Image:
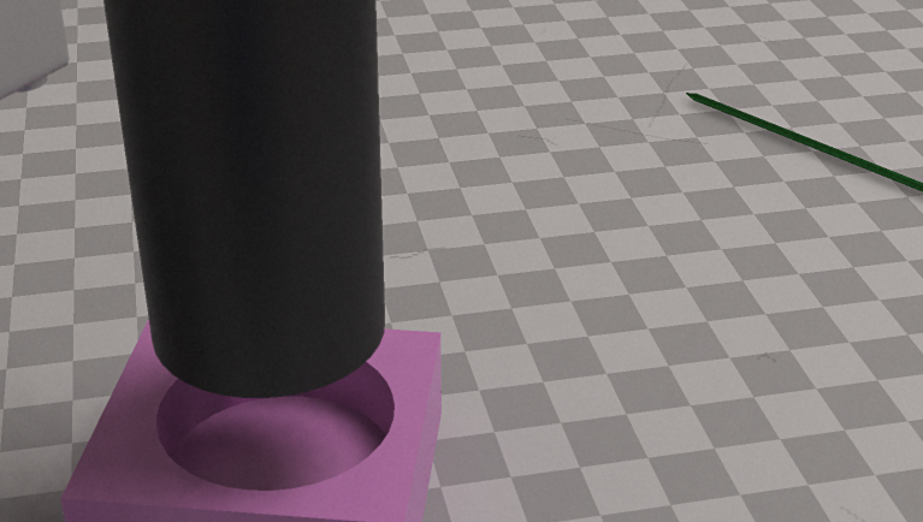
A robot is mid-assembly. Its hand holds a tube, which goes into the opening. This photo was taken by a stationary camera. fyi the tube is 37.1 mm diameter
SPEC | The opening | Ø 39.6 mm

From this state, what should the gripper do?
It's lined up and straight, so slide it straight in.

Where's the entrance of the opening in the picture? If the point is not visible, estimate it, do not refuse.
(276, 410)

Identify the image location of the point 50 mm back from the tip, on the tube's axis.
(244, 37)

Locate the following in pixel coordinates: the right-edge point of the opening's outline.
(393, 399)

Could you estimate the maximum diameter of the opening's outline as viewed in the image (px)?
238 px

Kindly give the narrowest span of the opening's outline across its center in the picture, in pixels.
148 px

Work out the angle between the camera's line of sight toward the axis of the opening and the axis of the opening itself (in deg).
51°

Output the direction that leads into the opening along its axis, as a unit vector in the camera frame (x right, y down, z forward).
[0.00, 0.83, 0.56]

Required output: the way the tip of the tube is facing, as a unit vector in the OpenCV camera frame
[0.00, 0.83, 0.56]

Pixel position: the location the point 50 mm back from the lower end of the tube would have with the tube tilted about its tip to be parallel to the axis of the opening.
(244, 36)

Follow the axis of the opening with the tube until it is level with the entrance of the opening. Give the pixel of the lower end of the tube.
(276, 410)
